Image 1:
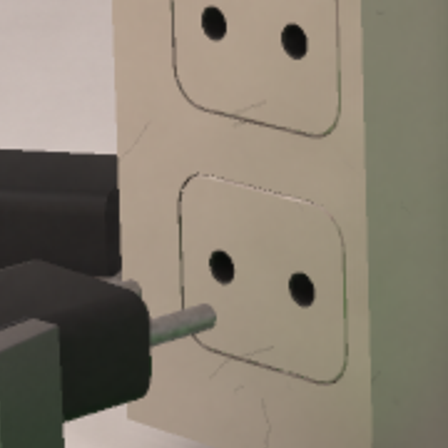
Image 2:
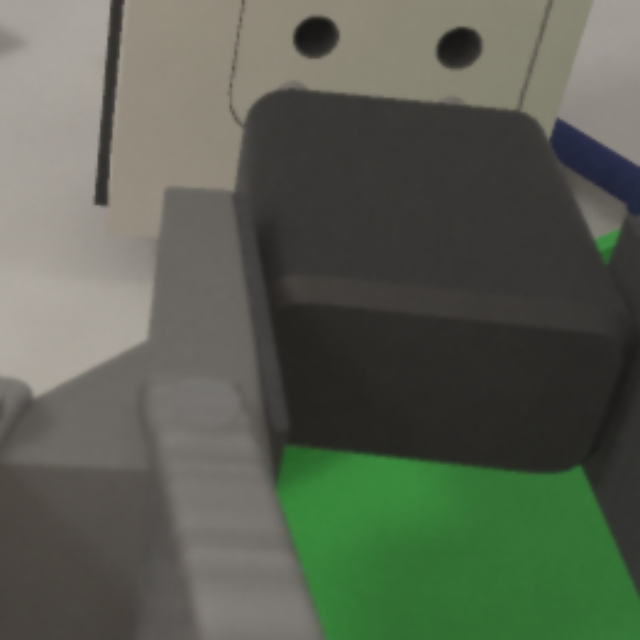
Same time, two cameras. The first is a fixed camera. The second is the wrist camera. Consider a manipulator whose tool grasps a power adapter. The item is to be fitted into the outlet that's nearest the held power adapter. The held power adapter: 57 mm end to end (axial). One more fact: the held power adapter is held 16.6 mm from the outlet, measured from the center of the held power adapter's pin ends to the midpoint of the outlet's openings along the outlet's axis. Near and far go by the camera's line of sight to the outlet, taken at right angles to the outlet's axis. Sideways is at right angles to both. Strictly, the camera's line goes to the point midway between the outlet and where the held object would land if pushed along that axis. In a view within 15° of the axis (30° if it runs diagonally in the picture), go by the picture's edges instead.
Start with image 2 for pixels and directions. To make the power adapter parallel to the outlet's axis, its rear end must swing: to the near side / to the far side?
far side
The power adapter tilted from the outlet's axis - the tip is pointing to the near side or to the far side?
far side
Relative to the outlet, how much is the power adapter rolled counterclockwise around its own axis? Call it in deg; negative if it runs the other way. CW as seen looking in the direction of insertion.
0
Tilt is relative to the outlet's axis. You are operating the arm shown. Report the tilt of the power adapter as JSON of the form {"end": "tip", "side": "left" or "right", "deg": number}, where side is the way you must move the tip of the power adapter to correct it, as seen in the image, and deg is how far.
{"end": "tip", "side": "left", "deg": 3}
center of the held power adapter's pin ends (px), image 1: [172, 303]
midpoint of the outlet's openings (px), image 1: [261, 278]
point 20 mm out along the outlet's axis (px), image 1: [176, 308]
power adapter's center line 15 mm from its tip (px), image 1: [102, 323]
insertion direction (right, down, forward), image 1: [0.68, -0.14, 0.72]
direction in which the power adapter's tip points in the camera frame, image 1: [0.72, -0.12, 0.68]
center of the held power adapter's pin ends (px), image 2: [370, 103]
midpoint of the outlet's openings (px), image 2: [387, 42]
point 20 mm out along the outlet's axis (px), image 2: [414, 112]
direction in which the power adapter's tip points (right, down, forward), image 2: [0.11, -0.55, 0.83]
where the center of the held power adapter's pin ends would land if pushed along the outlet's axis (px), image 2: [351, 46]
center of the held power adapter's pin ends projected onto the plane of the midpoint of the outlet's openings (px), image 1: [242, 278]
